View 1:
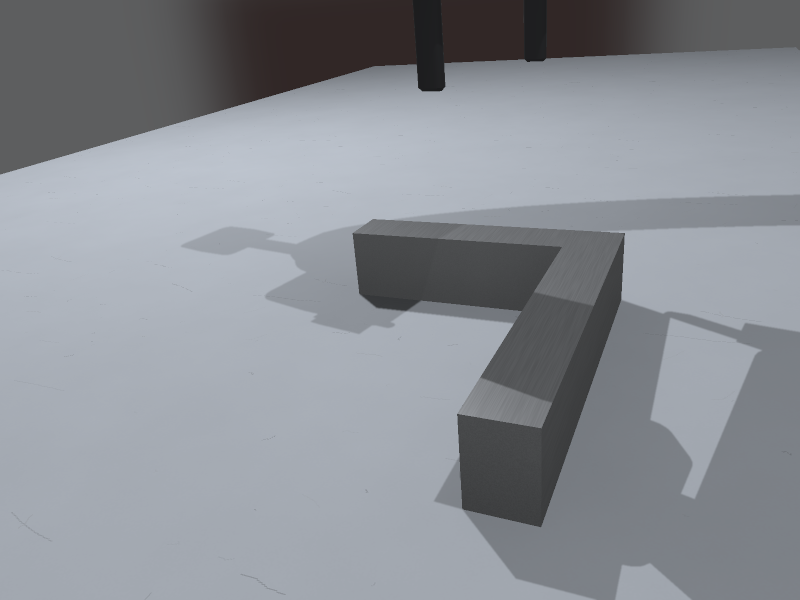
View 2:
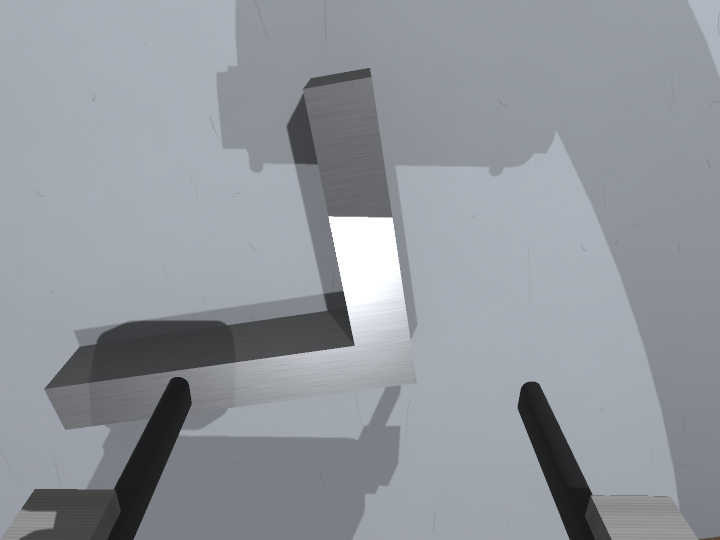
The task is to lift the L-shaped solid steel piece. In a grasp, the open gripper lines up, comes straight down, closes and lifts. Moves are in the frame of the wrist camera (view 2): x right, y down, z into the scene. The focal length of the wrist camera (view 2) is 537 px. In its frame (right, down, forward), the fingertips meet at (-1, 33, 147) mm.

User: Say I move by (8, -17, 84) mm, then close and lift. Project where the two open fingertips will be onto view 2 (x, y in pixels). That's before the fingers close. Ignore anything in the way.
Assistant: (272, 307) and (479, 310)

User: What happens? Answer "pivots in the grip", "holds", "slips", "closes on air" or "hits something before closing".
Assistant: slips

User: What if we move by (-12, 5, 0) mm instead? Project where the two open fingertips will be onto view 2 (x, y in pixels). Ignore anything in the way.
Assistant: (146, 410) and (472, 414)

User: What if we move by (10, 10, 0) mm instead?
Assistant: (227, 428) and (552, 432)

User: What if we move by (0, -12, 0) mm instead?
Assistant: (191, 346) and (517, 350)

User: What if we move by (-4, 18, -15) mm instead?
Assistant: (158, 478) and (521, 482)

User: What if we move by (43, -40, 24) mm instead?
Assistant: (351, 246) and (631, 250)

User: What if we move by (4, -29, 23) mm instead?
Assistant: (228, 282) and (510, 286)

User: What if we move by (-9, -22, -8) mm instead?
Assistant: (146, 312) and (492, 316)

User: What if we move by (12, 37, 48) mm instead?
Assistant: (267, 461) and (512, 464)
